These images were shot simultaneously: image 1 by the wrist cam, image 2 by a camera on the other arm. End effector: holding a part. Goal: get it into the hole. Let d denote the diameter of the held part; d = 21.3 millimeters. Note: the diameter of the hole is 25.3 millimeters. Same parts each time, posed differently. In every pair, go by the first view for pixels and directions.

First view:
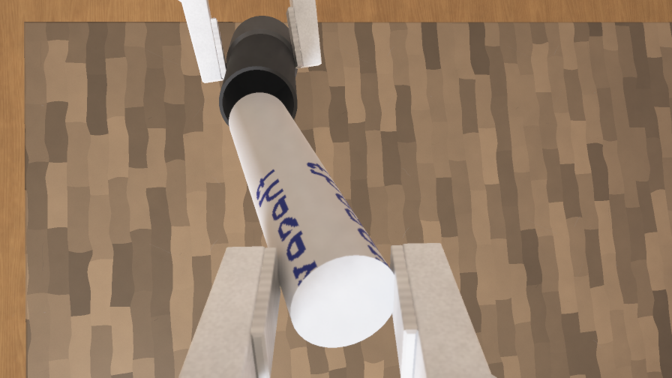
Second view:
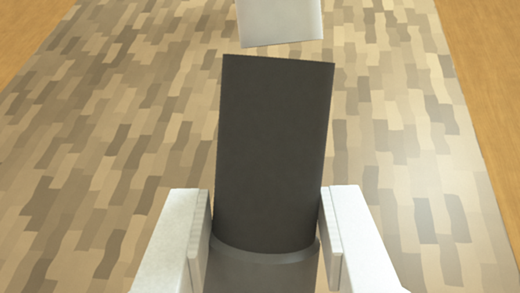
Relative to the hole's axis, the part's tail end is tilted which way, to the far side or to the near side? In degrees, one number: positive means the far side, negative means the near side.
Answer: -5

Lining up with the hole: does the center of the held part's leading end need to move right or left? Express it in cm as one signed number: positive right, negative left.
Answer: -0.08

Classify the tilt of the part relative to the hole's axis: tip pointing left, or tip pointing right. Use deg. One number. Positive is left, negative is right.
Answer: 10
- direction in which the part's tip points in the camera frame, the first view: [-0.28, -0.43, 0.86]

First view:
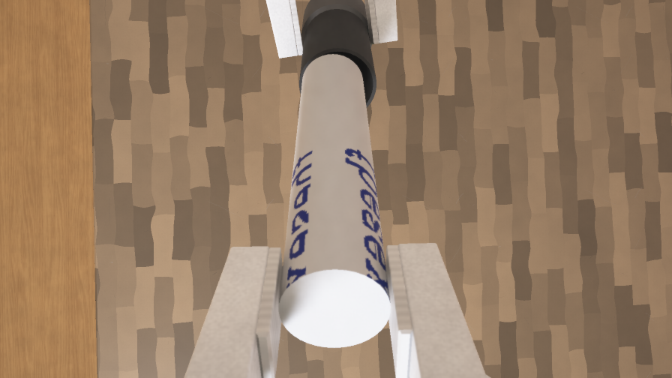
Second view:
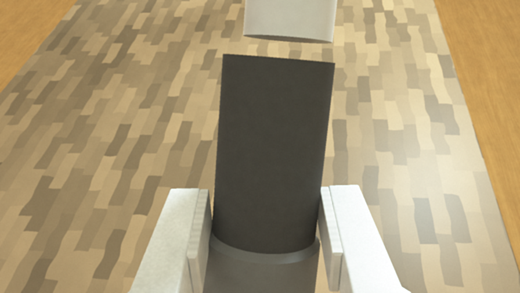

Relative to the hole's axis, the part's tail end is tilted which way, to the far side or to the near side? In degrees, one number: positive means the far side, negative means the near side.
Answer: 0

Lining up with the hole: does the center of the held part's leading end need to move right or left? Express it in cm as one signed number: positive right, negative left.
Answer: 0.18

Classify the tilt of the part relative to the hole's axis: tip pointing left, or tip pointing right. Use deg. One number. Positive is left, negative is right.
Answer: 0
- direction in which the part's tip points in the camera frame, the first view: [-0.01, -0.57, 0.82]

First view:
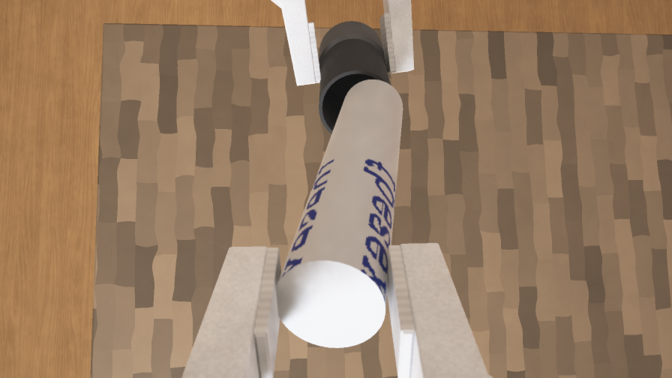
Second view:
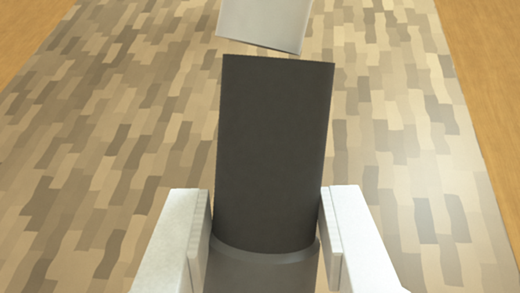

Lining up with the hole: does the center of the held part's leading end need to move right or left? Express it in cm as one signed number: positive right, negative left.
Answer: -0.56

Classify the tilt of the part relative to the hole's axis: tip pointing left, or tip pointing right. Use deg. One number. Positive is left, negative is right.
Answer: -8
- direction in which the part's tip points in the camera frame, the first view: [0.14, -0.48, 0.86]

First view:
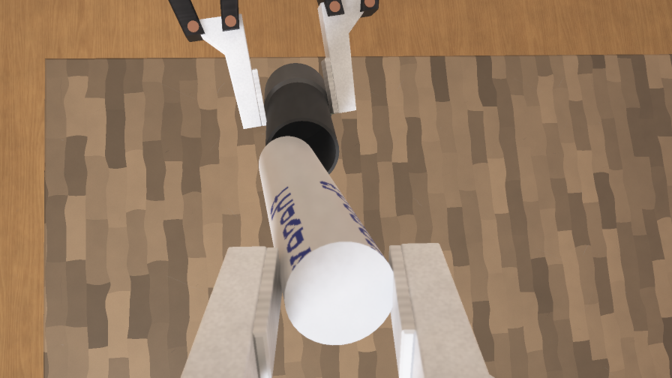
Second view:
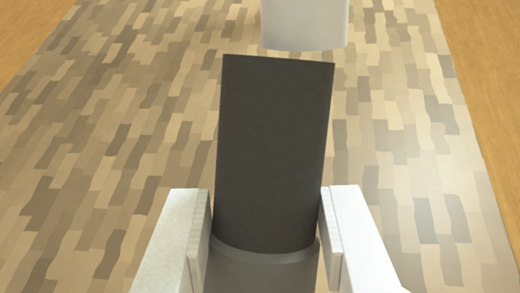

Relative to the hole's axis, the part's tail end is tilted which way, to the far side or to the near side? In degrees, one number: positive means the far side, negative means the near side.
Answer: -11

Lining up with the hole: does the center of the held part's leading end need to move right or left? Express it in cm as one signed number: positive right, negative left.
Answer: 0.58

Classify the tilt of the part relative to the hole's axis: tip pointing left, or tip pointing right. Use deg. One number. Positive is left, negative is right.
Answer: 5
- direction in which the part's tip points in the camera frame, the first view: [-0.18, -0.27, 0.94]

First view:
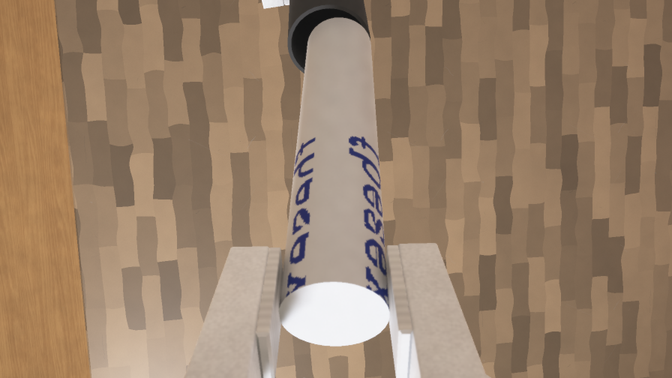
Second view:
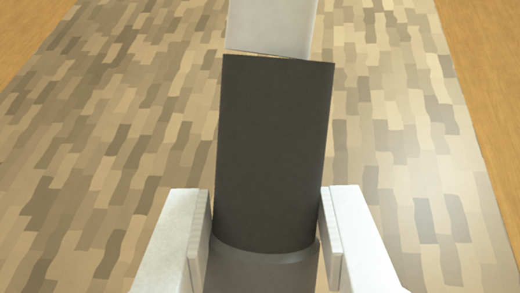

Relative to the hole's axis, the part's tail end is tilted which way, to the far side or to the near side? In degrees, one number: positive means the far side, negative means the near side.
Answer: -1

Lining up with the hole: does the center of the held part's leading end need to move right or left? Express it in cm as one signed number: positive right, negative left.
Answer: -0.32

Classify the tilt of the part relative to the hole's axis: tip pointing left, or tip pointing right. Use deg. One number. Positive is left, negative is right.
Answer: -3
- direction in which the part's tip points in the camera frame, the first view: [0.01, -0.68, 0.73]
